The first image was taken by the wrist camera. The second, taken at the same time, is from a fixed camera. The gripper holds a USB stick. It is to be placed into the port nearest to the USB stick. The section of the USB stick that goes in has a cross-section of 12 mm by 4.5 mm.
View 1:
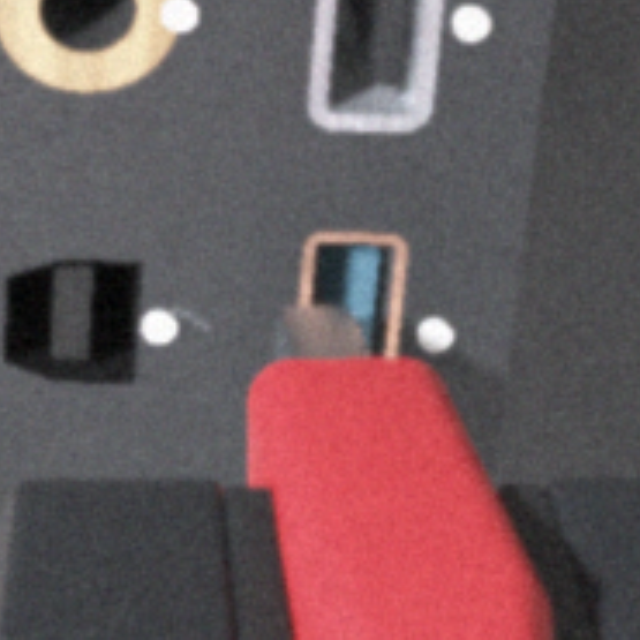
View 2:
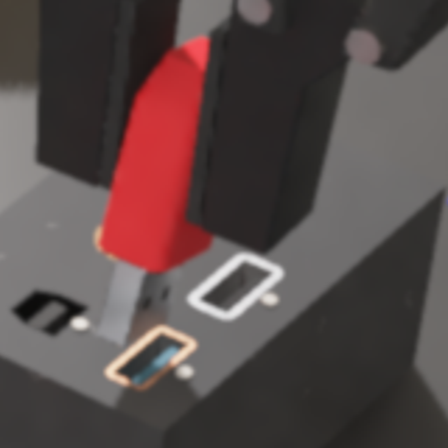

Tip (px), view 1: (312, 405)
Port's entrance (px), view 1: (347, 330)
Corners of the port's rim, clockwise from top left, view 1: (315, 240), (397, 243), (379, 416), (299, 414)
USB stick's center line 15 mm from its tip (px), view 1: (355, 535)
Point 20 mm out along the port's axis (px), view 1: (401, 584)
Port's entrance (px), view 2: (151, 358)
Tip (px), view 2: (131, 330)
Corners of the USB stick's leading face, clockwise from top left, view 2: (94, 335), (137, 313), (166, 325), (124, 348)
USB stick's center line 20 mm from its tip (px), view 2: (168, 193)
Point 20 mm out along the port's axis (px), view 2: (167, 235)
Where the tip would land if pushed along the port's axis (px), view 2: (127, 357)
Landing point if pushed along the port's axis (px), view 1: (303, 354)

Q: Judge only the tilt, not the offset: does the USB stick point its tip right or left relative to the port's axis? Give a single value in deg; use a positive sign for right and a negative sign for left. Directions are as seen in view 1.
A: -4

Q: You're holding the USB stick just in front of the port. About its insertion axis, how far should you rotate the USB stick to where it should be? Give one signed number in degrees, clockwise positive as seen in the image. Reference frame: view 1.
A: +2°

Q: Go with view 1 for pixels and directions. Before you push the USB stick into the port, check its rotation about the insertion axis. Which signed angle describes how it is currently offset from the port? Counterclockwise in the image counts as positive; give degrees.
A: +2°

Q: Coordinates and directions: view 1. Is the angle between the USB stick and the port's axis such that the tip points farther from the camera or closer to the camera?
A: Farther

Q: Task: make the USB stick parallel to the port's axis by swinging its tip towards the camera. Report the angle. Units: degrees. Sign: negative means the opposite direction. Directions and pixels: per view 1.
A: 15

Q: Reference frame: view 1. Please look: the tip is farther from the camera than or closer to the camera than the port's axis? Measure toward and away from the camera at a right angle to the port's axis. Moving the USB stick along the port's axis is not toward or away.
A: Farther

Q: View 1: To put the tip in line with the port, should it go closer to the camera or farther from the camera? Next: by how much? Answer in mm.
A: 1.2 mm closer
